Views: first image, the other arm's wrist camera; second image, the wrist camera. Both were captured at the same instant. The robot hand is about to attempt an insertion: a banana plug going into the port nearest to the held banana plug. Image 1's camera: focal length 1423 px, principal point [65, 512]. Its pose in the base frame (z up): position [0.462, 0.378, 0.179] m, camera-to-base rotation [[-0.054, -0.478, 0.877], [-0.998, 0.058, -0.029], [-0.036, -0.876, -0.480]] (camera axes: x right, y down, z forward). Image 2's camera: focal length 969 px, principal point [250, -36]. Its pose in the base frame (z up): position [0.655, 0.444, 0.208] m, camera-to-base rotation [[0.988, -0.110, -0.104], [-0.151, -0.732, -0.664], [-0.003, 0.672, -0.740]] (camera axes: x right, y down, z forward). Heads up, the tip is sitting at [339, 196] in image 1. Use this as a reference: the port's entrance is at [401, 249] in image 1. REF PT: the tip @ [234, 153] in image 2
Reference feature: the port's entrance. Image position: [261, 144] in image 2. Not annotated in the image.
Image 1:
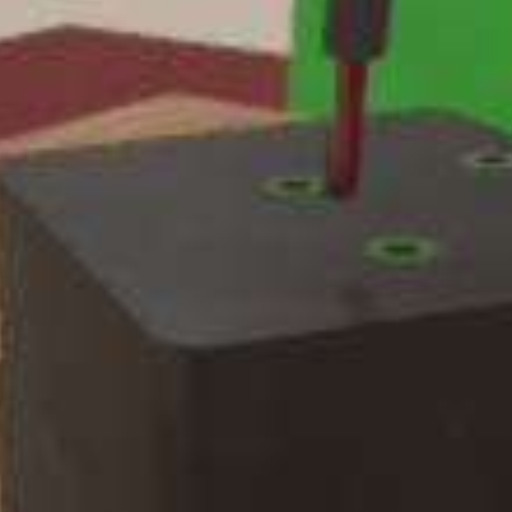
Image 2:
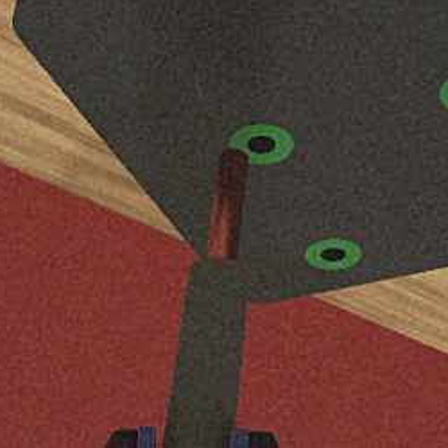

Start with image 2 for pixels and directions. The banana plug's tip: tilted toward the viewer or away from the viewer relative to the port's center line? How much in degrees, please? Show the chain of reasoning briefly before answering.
Tip at [234, 153]
30 mm back along its center line: [207, 368]
If it were straight, that would be at [231, 365]
The difference has a component of 3.4 px away from the viewer
At about 3.98 px/mm, that's 3.4 / 3.98 = 0.9 mm
Its rear end leans asin(0.9 / 30) = 2° that way, so its tip points toward the viewer
Final answer: 2 degrees toward
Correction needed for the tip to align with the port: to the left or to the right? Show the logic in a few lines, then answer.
Tip at [234, 153], port at [261, 144]
Gap along the axis ≈ 8.2 mm
Pushed straight in, it lands at [235, 107]
Its miss has a component of 25.9 px to the left
Scale that way ≈ 6.76 px/mm
Offset = 25.9 / 6.76 = 3.8 mm
Final answer: Right
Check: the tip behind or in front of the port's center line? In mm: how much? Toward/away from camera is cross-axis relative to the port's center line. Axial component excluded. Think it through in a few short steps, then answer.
Image 2: tip at [234, 153], port at [261, 144]
Image 1: tip at [339, 196], port at [401, 249]
Let g be the gap along the axis, d the offset away from image 2's camera, and s the offset to the right in image 2
s ≈ -3.8 mm
In image 2 it looks 1.2 mm out along the axis: 0.8 g + 0.6 d + 0.01 s = 1.2
In image 1 it looks -8.1 mm across the axis (right is positive): 0.99 d - 0.13 s = -8.1
Solving: g = 8.1 mm, d = -8.7 mm
Final answer: 8.7 mm in front
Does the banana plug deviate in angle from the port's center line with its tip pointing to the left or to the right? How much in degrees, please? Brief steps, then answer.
Tip at [234, 153]
30 mm back along its center line: [207, 368]
If it were straight, that would be at [231, 365]
The difference has a component of 23.5 px to the left
At about 8.62 px/mm, that's 23.5 / 8.62 = 2.7 mm
Its rear end leans asin(2.7 / 30) = 5° that way, so its tip points to the right
Final answer: 5 degrees right
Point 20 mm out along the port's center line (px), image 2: [262, 264]
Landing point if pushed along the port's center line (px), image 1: [335, 259]
